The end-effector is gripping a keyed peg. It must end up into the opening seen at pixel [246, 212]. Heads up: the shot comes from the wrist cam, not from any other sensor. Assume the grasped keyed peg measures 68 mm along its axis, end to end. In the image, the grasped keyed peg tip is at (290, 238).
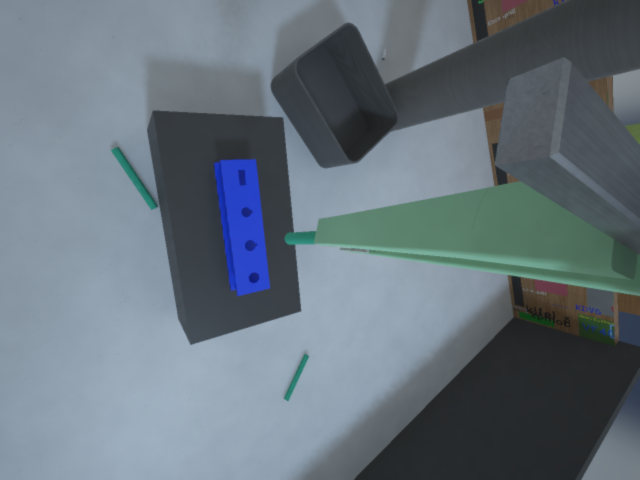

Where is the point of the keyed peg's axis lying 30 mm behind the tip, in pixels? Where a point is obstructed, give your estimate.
(311, 237)
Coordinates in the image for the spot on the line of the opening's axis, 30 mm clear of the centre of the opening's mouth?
(258, 212)
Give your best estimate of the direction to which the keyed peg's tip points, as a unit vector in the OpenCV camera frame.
[-0.51, 0.00, 0.86]
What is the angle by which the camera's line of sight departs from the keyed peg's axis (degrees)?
25.4°
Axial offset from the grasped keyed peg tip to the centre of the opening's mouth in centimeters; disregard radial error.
Hard to tell at this size: probably 6.9 to 10 cm. A closer look would help.
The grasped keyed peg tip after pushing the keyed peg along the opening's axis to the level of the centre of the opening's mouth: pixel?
(247, 229)
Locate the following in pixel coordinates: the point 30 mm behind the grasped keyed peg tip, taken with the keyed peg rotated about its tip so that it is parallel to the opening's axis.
(311, 243)
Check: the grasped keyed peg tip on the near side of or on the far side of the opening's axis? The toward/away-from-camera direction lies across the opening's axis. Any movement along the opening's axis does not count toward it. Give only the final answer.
far side
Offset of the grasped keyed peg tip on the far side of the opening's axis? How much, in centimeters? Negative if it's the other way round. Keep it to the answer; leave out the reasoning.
+0.3
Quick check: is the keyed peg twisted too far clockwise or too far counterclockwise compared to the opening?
clockwise
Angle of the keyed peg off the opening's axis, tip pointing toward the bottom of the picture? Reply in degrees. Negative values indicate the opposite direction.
+6.0
